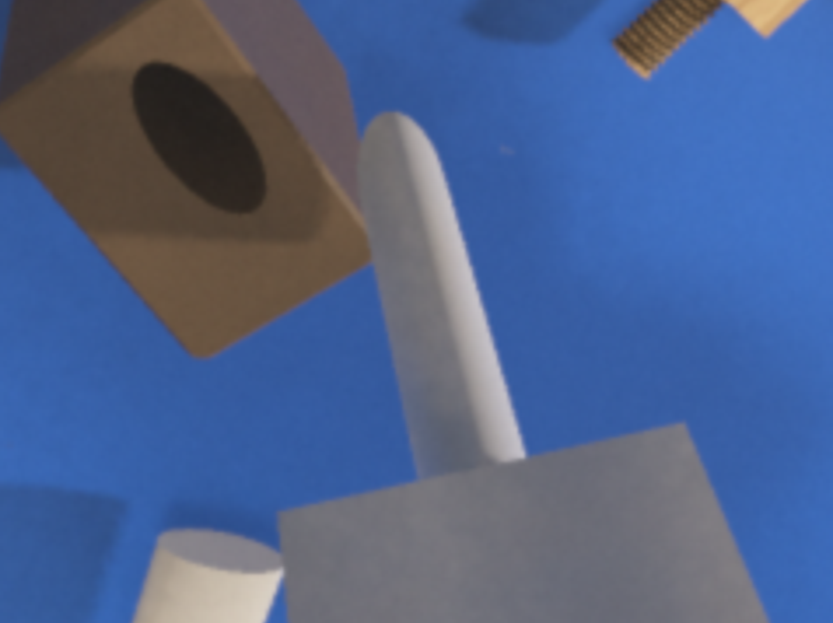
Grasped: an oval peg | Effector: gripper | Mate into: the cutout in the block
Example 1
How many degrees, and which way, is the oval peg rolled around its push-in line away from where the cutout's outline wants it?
20° clockwise.
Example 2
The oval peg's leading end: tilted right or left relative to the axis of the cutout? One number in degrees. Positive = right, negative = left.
0
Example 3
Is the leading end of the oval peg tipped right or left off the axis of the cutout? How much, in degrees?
0 degrees
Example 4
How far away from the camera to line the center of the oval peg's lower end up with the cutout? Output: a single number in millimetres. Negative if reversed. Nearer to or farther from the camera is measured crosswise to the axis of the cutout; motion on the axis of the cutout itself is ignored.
-10.3
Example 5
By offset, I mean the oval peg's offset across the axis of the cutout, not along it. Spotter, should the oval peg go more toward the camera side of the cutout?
Yes
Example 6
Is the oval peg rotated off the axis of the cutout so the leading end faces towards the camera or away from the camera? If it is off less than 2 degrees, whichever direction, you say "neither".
neither
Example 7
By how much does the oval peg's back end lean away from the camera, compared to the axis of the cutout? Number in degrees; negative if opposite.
1
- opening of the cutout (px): [200, 140]
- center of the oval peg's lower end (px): [403, 197]
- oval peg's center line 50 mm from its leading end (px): [454, 402]
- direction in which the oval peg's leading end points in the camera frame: [0.00, -0.64, 0.77]
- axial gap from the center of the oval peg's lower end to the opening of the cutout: 8.5 mm
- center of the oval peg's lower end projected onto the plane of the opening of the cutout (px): [397, 169]
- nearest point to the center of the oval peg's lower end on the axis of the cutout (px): [201, 167]
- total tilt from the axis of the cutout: 1 degree
